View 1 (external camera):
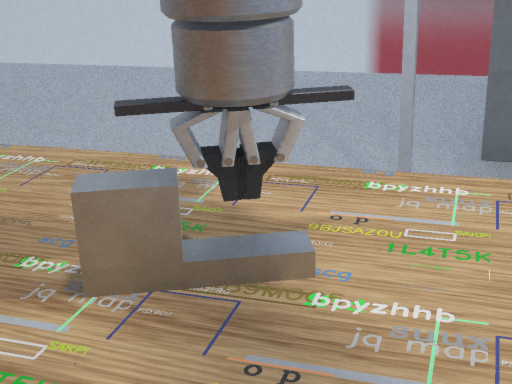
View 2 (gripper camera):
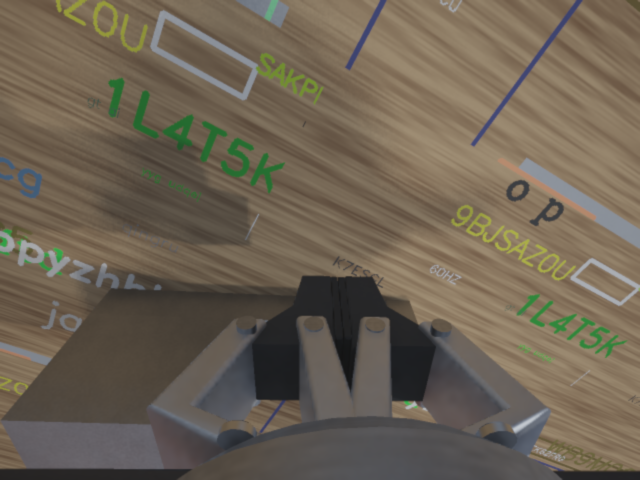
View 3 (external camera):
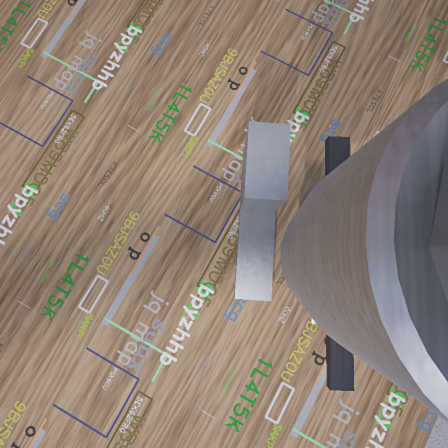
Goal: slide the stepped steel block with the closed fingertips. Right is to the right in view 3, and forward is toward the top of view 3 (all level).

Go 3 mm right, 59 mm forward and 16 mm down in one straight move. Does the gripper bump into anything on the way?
No
